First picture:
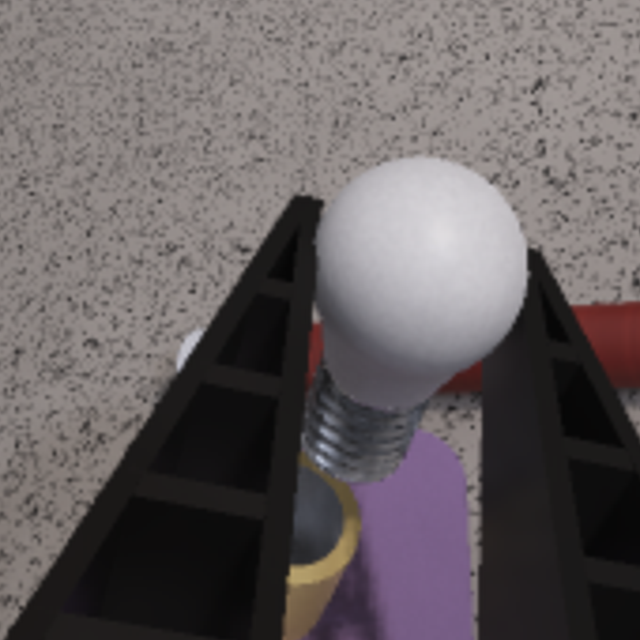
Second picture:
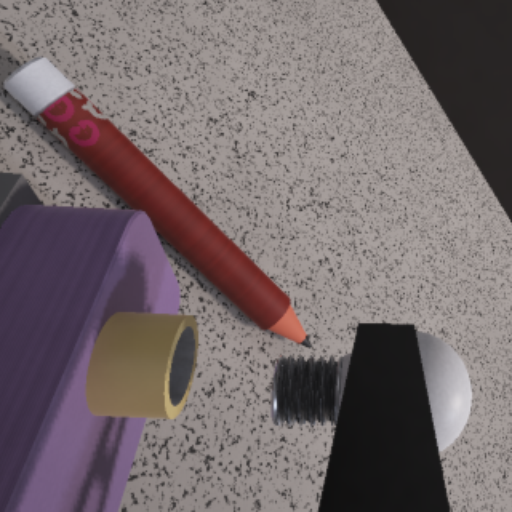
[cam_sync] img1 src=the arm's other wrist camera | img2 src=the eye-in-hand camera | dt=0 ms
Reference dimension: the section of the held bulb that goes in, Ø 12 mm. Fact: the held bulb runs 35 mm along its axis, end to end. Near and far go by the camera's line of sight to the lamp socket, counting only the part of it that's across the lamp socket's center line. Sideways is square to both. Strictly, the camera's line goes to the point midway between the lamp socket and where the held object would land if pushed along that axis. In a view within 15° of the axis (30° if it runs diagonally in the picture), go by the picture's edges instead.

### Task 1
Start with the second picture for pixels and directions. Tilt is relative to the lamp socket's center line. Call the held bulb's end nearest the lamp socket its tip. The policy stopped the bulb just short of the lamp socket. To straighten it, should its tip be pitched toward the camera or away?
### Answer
Its tip should be pitched toward the camera.
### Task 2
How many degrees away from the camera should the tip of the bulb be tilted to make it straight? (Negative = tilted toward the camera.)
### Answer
-3°
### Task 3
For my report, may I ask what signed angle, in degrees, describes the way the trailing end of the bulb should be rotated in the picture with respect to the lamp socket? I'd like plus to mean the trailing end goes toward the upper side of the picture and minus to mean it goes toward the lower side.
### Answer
-2°
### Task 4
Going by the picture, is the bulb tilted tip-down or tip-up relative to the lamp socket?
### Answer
tip-down
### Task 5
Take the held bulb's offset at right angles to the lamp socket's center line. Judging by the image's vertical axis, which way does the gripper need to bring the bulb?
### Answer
Up
